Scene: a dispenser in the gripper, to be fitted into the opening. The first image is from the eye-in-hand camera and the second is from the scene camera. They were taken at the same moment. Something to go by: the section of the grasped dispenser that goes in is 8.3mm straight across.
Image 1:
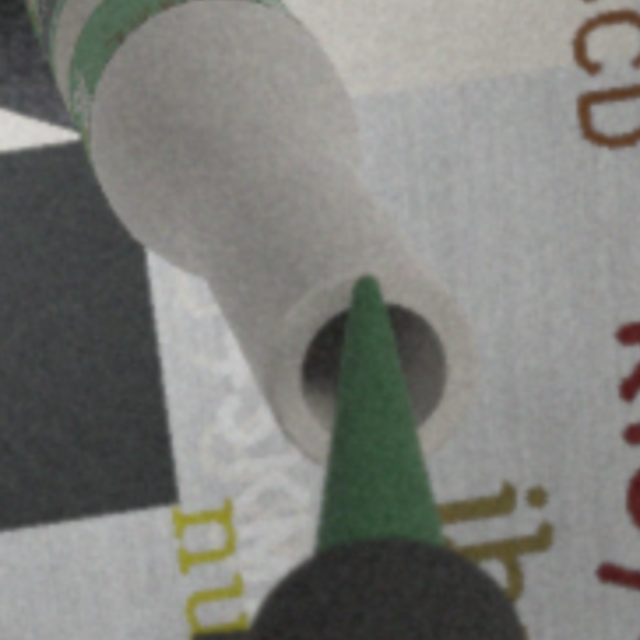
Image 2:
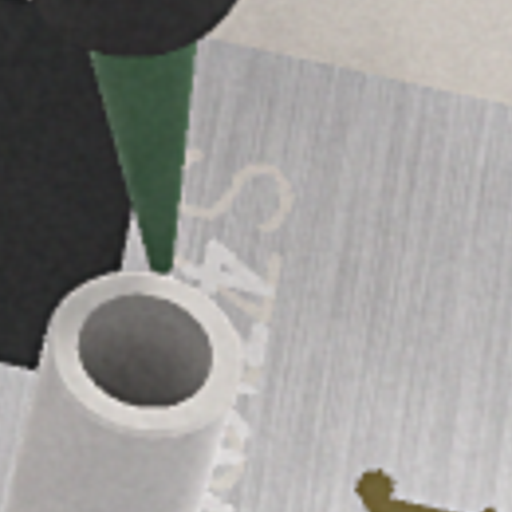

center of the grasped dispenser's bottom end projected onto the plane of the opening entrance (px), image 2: (157, 278)
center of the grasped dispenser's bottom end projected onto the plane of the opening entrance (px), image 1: (361, 279)
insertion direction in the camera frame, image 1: [-0.12, -0.40, 0.91]
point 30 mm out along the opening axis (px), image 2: (218, 92)
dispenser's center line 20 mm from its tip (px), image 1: (374, 443)
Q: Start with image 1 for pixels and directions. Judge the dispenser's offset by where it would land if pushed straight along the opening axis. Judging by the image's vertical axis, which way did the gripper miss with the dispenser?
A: Up
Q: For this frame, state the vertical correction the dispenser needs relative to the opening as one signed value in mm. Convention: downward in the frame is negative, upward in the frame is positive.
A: -5.9 mm
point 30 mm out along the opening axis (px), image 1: (473, 529)
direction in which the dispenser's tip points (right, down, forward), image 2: [0.16, 0.48, 0.86]
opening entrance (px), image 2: (145, 350)
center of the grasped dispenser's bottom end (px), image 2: (161, 263)
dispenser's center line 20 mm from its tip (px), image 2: (149, 127)
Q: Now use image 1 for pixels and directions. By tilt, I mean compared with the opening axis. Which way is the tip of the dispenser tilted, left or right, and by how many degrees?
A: Right, 8 degrees
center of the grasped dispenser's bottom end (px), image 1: (366, 287)
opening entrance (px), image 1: (374, 374)
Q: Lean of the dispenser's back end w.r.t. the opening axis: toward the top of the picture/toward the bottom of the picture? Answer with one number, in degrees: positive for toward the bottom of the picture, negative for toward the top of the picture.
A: 11
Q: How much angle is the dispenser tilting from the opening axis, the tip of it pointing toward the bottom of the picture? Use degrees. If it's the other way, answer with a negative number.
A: -11
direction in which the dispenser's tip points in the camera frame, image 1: [0.02, -0.57, 0.82]
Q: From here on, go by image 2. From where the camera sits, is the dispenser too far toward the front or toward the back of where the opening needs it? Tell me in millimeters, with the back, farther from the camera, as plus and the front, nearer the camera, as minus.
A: +6.0 mm
